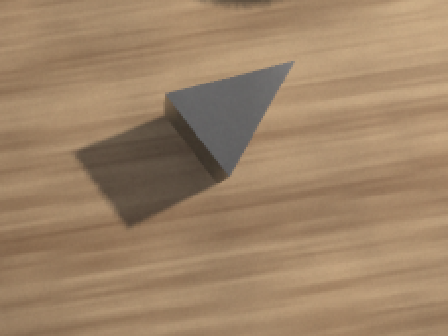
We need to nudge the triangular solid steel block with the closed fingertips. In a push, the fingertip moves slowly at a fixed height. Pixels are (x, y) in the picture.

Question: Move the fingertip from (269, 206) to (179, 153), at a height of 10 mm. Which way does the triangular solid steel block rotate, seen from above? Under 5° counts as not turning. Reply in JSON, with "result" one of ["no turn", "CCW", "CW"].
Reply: {"result": "CW"}
